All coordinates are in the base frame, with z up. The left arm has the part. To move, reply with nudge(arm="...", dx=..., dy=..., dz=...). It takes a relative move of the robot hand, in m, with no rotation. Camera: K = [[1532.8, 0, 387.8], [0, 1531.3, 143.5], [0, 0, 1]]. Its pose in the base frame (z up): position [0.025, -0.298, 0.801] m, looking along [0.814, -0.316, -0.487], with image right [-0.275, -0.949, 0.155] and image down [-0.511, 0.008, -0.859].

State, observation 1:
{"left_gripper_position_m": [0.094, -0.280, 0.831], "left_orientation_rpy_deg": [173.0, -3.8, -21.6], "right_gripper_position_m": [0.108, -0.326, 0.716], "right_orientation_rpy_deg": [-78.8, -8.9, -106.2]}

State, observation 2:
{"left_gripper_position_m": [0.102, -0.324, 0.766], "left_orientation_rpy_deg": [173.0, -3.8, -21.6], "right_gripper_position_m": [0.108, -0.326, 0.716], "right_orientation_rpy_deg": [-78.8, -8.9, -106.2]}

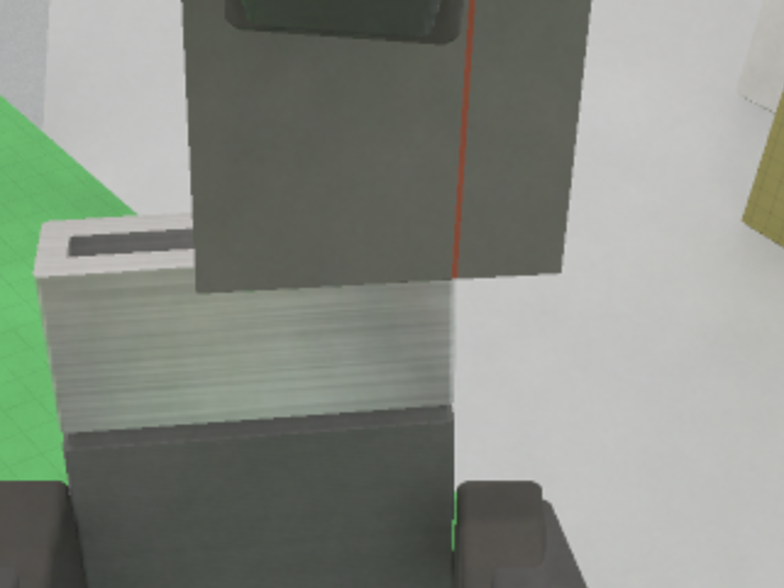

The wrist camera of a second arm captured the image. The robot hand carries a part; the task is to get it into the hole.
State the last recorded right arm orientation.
[-78.8, -8.9, -106.2]

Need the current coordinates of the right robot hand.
[0.108, -0.326, 0.716]
